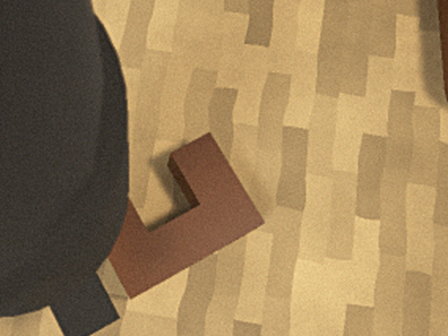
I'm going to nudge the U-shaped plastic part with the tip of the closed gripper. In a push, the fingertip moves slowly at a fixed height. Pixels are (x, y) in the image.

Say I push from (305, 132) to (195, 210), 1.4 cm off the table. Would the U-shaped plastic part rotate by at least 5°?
No
